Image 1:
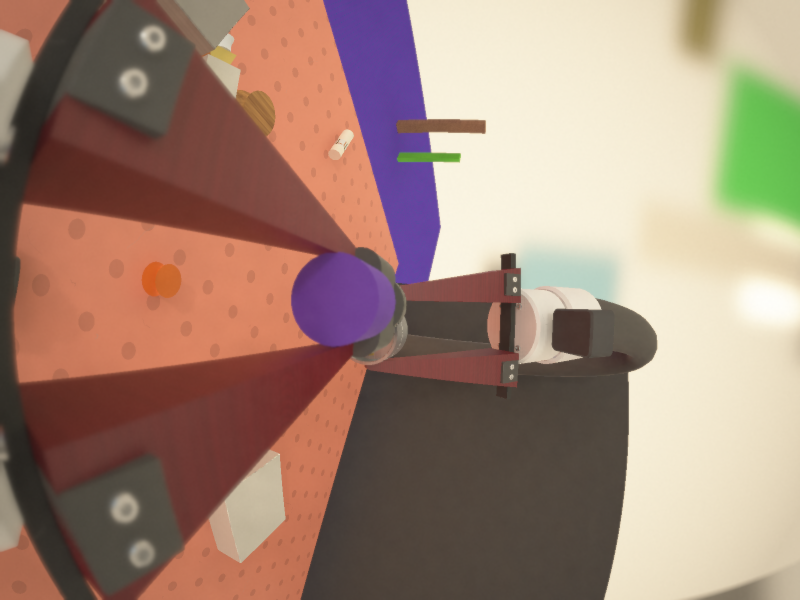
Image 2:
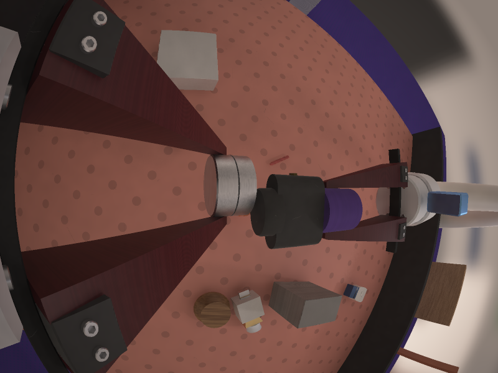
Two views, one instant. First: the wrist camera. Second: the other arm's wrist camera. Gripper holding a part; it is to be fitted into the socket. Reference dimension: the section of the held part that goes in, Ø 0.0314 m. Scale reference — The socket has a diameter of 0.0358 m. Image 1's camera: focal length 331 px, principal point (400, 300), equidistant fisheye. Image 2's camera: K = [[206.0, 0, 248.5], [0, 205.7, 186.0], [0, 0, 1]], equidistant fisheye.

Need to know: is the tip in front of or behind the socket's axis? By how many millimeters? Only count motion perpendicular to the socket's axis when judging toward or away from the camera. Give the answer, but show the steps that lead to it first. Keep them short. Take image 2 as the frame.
Image 2: tip at (256, 212), socket at (244, 185)
Image 1: tip at (380, 304), socket at (365, 332)
Let g be the gap along the axis, d the offset away from image 2's camera, and s the offset downward in image 2
s ≈ 17.9 mm
In image 2 it looks 8.2 mm out along the axis: 0.93 g - 0.38 d + 0.03 s = 8.2
In image 1 it looks -11.7 mm out along the axis: 0.39 g + 0.88 d - 0.29 s = -11.7
Solving: g = 4.4 mm, d = -9.4 mm
So: 9.4 mm in front
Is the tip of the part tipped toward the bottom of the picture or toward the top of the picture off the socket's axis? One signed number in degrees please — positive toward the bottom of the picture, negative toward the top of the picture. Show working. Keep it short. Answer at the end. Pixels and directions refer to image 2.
Tip at (256, 212)
50 mm back along its center line: (320, 210)
If it were straight, that would be at (315, 207)
The difference has a component of 2.6 px toward the bottom of the picture
At about 1.32 px/mm, that's 2.6 / 1.32 = 2.0 mm
Its rear end leans asin(2.0 / 50) = 2° that way, so its tip points toward the top of the picture
So: -2
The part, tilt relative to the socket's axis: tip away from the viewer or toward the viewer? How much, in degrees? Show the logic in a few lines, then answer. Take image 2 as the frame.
Tip at (256, 212)
50 mm back along its center line: (320, 210)
If it were straight, that would be at (315, 207)
The difference has a component of 5.4 px toward the viewer
At about 0.89 px/mm, that's 5.4 / 0.89 = 6.1 mm
Its rear end leans asin(6.1 / 50) = 7° that way, so its tip points away from the viewer
So: 7 deg away
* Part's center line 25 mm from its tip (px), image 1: (369, 303)
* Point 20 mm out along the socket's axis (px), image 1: (352, 335)
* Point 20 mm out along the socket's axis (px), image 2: (269, 185)
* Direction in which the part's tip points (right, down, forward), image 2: [-0.96, -0.03, -0.28]
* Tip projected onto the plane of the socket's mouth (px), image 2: (250, 212)
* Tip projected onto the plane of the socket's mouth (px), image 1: (382, 304)
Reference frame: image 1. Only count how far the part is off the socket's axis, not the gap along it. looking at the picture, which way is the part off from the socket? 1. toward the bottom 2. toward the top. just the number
2
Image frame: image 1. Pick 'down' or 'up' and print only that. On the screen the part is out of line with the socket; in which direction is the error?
up
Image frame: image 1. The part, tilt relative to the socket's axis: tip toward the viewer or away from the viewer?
Away
